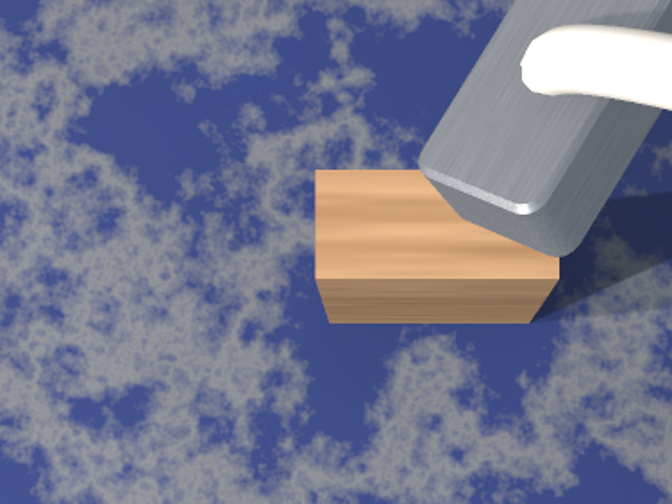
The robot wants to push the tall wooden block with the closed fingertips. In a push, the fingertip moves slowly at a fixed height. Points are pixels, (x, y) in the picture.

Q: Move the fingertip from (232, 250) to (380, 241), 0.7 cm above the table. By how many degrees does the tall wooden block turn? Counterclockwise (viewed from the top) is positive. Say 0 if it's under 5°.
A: -33
